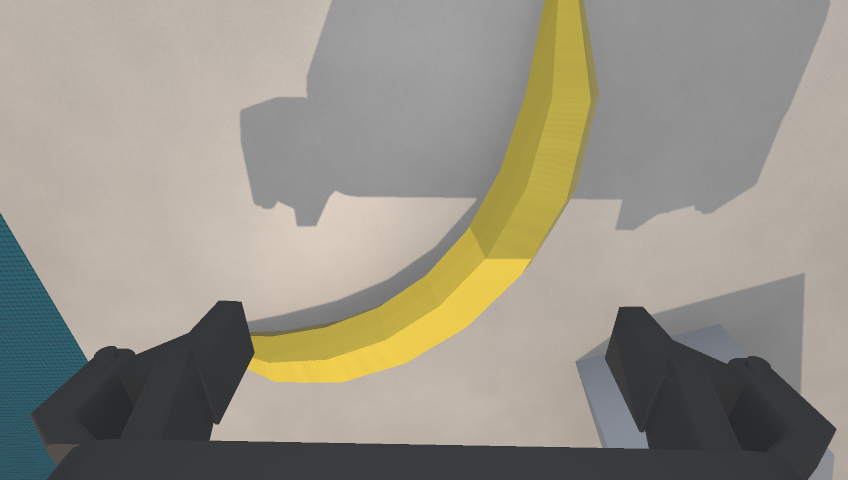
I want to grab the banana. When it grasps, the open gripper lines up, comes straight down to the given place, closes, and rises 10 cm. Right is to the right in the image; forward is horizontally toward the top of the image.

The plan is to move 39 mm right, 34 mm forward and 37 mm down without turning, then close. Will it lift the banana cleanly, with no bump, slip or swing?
Yes.

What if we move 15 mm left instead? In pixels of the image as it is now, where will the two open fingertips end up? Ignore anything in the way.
(198, 327) and (559, 332)

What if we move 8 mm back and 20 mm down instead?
(275, 305) and (584, 310)

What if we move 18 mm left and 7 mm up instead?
(174, 344) and (553, 350)

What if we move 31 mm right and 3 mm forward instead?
(354, 320) and (724, 325)
